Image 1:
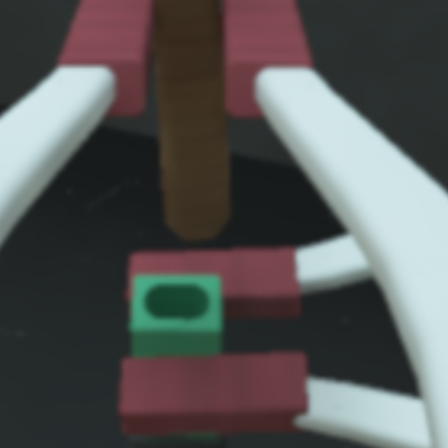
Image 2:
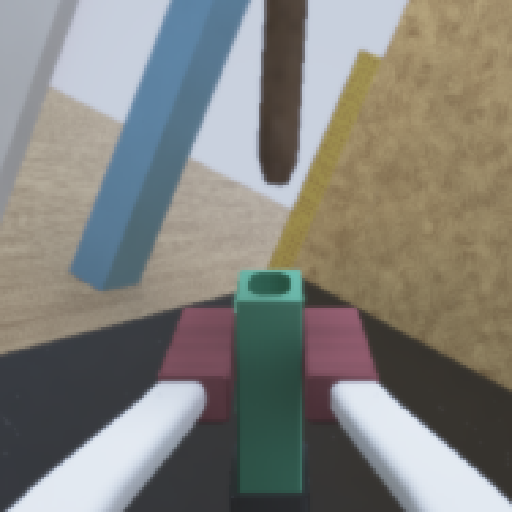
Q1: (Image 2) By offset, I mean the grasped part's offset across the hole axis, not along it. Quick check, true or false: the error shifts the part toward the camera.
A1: True
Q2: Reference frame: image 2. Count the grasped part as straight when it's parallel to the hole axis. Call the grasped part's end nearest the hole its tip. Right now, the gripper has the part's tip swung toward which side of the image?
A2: Left
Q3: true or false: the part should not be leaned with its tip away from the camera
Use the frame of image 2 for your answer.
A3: false
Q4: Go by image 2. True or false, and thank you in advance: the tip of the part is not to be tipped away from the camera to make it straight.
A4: False
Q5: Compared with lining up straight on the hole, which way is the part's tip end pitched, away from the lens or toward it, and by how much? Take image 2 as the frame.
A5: Toward the lens, 2°
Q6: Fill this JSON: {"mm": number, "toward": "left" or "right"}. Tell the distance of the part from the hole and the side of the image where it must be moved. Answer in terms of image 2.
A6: {"mm": 1, "toward": "left"}
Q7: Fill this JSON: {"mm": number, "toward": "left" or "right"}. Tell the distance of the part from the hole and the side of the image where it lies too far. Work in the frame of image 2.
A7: {"mm": 1, "toward": "right"}
